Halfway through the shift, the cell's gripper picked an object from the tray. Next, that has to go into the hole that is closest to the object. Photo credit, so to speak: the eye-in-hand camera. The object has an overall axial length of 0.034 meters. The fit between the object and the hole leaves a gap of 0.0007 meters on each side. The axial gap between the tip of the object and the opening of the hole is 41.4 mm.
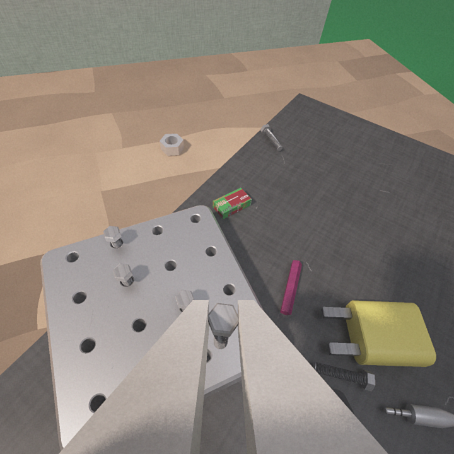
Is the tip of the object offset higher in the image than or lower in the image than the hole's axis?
lower
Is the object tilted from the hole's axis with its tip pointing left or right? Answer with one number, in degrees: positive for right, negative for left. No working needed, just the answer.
0.7
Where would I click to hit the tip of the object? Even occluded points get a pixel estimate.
(220, 342)
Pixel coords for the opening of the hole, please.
(204, 355)
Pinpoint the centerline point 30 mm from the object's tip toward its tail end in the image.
(223, 320)
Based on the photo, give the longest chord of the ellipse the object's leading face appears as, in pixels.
15 px
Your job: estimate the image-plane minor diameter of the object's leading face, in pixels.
14 px
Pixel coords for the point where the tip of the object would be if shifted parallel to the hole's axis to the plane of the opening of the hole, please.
(217, 362)
